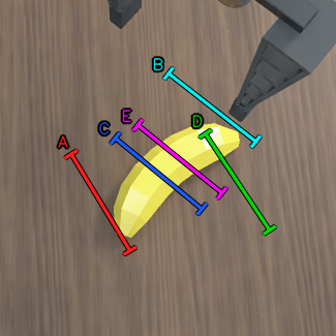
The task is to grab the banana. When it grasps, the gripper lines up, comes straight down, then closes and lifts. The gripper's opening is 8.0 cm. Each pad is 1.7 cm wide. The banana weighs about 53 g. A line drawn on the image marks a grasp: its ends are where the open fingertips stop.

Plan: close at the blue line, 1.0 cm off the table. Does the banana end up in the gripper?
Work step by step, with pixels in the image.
Open fingertips: (115, 138) and (201, 209)
Way in: clear.
The fingers overlap it by 1.7 cm from their tips.
Width at the pads: 3.3 cm
Once gripped, the pads press on it head-on.
Weight: about 53 g
Center of mass: (169, 169), 0.8 cm horizontally from the middle of where it's gripped
The pads can hold that.
Answer: Yes.
